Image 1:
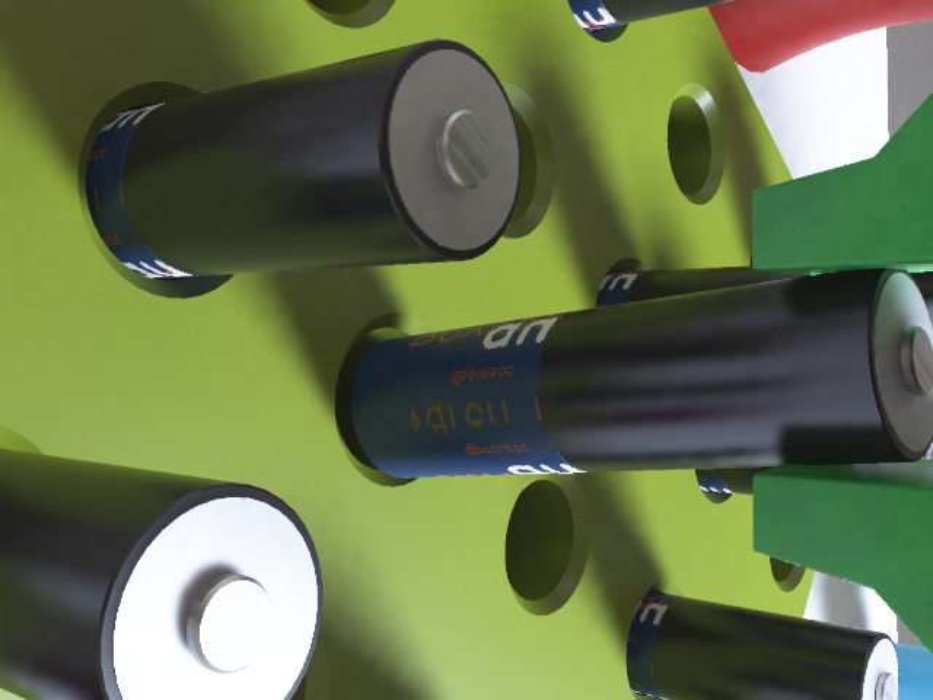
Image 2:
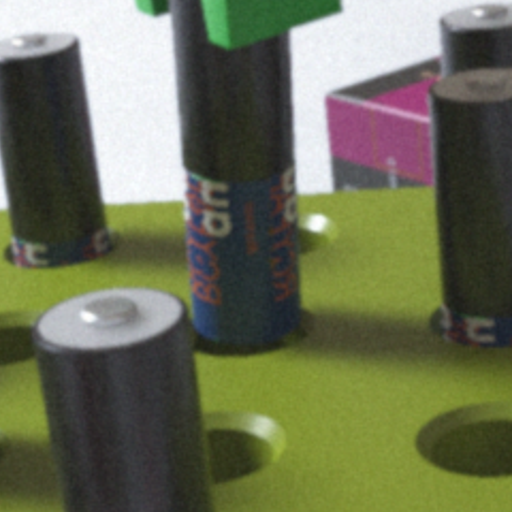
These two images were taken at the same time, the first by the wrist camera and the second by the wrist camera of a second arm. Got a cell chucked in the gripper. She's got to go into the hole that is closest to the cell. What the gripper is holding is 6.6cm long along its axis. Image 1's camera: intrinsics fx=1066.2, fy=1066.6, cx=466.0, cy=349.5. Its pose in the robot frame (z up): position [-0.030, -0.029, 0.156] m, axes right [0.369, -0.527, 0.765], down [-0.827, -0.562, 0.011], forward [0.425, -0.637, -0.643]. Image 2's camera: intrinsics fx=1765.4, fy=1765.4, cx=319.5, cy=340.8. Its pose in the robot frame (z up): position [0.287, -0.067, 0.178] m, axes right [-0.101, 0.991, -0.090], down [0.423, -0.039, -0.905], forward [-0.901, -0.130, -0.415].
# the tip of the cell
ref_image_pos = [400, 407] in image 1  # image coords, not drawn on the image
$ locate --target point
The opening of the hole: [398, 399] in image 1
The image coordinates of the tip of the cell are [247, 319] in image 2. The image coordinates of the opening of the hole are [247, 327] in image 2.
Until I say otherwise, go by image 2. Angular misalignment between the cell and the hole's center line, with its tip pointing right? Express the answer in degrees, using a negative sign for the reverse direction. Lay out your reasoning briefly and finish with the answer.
Tip at [247, 319]
30 mm back along its center line: [238, 154]
If it were straight, that would be at [227, 149]
The difference has a component of 9.8 px right
At about 6.26 px/mm, that's 9.8 / 6.26 = 1.6 mm
Its back end leans asin(1.6 / 30) = 3° that way, so its tip points left
Final answer: -3
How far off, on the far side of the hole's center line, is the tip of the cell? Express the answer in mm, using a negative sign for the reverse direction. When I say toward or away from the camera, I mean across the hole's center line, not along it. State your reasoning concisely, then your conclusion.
Image 2: tip at [247, 319], hole at [247, 327]
Image 1: tip at [400, 407], hole at [398, 399]
Let g be the gap along the axis, d the offset away from image 2's camera, and s the offset to the right in image 2
s ≈ 0.2 mm
In image 2 it looks 1.5 mm out along the axis: 0.91 g + 0.4 d = 1.5
In image 1 it looks 1.1 mm across the axis (down is positive): 0.94 d - 0.33 s = 1.1
Solving: g = 1.1 mm, d = 1.2 mm
Final answer: 1.2
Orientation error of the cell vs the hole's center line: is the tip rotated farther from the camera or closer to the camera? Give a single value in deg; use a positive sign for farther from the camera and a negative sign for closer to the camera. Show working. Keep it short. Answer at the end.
Tip at [247, 319]
30 mm back along its center line: [238, 154]
If it were straight, that would be at [227, 149]
The difference has a component of 5.8 px closer to the camera
At about 1.96 px/mm, that's 5.8 / 1.96 = 3.0 mm
Its back end leans asin(3.0 / 30) = 6° that way, so its tip points farther from the camera
Final answer: 6
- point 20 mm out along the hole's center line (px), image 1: [519, 406]
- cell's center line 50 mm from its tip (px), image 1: [756, 375]
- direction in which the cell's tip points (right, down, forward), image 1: [-0.76, 0.10, 0.65]
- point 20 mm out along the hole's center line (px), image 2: [234, 216]
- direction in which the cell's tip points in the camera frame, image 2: [0.03, 0.87, 0.50]
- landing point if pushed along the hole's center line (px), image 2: [248, 324]
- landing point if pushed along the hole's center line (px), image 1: [394, 407]
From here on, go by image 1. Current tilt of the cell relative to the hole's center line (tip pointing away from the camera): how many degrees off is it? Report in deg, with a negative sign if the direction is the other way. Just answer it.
1
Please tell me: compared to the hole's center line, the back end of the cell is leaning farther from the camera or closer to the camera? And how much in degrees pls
closer, 1°
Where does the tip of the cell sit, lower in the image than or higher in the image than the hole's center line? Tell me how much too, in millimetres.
lower, 1.1 mm
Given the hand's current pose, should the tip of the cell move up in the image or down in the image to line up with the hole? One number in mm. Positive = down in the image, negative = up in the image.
-1.1
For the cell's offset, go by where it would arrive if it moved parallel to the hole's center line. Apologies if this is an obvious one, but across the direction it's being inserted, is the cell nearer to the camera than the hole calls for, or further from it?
nearer
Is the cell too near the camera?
Yes
